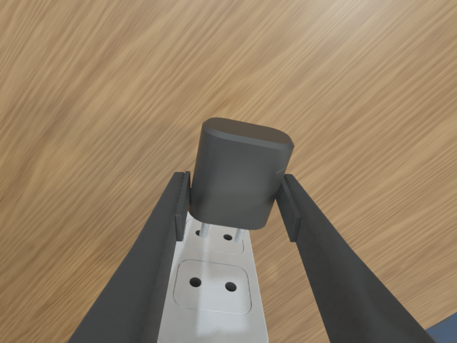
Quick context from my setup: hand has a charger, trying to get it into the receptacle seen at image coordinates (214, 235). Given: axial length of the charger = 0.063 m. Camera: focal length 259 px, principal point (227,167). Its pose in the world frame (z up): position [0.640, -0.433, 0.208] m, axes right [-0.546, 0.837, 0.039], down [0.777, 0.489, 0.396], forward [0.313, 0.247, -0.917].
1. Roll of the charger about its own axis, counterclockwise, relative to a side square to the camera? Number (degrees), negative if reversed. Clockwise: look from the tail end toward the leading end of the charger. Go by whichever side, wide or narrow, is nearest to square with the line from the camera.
10.5
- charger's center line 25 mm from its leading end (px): (230,200)
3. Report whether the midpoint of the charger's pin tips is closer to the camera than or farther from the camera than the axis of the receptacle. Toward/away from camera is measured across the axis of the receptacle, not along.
closer
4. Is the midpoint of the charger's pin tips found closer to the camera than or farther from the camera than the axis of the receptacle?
closer
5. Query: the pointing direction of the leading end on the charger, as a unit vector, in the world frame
[0.93, 0.36, -0.09]
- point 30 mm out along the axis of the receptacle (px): (223,196)
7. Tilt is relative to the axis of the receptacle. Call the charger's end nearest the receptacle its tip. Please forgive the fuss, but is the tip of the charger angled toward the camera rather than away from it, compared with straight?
No
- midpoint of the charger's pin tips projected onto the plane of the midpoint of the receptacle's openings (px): (213,267)
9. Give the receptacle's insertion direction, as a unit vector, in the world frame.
[0.93, 0.36, 0.00]
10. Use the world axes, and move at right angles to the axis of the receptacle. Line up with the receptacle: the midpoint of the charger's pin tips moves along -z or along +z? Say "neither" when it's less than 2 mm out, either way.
-z
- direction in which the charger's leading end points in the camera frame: [-0.21, 0.86, 0.46]
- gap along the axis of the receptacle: 21.0 mm
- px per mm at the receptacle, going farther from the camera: 0.9
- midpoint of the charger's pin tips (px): (220,238)
